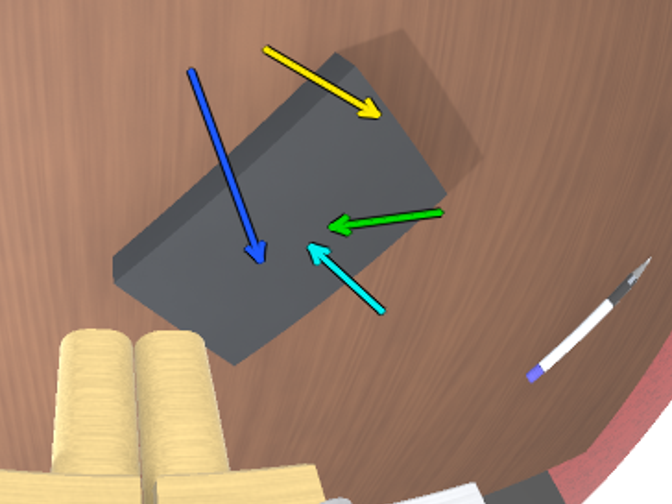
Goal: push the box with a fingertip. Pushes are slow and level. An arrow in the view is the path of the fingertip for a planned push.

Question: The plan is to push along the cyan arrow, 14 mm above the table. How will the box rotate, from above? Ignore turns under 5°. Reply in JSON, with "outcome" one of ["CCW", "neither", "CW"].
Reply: {"outcome": "neither"}
